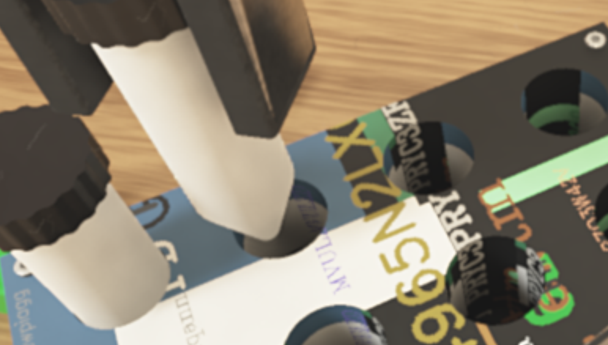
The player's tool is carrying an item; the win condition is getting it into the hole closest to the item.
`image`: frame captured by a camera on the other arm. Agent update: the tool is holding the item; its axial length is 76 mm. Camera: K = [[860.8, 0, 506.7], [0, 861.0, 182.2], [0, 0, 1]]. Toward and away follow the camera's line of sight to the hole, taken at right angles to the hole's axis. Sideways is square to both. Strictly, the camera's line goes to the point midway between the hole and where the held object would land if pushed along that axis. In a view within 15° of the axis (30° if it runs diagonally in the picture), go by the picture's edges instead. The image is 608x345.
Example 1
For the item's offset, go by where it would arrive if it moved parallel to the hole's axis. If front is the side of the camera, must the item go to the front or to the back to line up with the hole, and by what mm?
To the back, 3 mm.
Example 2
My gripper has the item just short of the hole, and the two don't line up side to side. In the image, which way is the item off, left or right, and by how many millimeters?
Left, 4 mm
